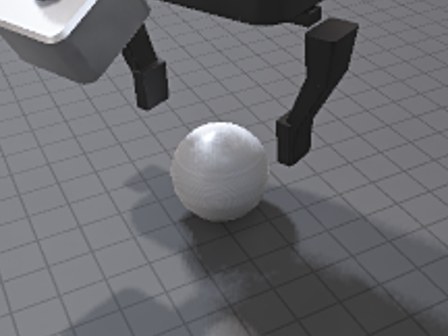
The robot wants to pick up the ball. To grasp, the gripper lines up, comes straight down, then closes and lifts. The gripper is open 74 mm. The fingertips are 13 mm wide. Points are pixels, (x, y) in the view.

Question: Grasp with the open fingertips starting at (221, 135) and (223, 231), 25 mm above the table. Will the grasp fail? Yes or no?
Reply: No
